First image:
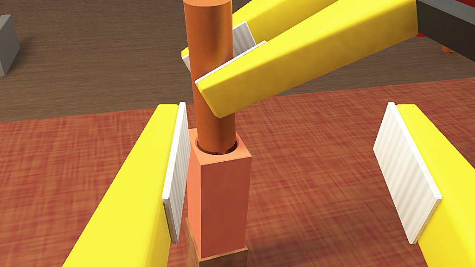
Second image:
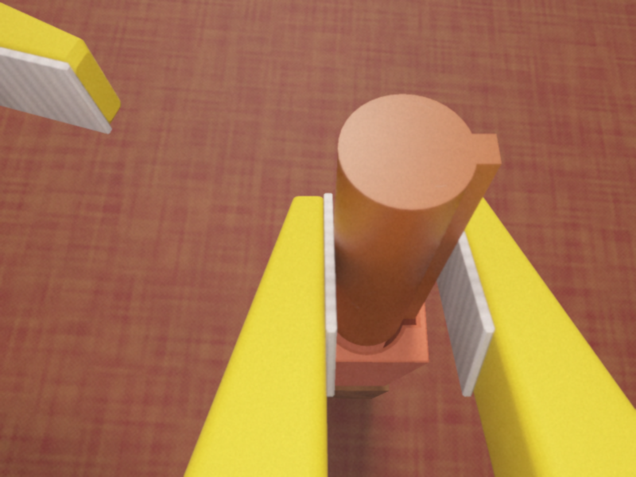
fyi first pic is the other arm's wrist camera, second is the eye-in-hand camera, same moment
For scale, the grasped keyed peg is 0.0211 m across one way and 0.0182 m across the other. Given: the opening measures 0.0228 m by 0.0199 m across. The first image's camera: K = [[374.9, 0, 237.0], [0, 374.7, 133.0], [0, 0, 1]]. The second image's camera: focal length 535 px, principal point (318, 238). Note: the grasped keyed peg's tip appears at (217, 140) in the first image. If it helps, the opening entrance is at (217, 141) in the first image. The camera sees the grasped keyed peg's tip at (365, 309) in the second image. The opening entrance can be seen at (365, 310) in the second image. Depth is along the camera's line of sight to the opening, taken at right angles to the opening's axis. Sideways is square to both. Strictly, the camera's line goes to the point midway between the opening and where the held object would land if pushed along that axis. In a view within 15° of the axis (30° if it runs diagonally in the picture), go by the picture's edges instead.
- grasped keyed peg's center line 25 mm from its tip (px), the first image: (214, 96)
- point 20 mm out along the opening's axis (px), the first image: (217, 105)
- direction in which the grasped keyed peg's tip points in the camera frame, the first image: [0.02, 0.79, 0.61]
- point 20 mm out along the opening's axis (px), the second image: (377, 290)
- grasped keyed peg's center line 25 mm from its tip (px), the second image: (375, 271)
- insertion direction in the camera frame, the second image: [-0.05, 0.35, 0.94]
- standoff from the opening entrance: 1.1 mm
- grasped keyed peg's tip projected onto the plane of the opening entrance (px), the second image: (365, 310)
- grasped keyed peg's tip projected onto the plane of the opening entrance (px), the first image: (216, 141)

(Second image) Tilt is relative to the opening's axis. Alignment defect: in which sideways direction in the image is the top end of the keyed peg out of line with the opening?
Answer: Left

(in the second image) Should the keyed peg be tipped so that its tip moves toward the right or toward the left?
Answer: Its tip should move toward the left.

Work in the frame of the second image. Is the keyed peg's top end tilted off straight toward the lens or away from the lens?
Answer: Away from the lens, 2.7 degrees.

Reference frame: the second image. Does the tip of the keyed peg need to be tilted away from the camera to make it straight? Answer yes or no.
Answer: yes

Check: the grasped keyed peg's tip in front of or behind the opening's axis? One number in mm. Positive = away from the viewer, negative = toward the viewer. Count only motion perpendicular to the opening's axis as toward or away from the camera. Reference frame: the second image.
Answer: +0.1
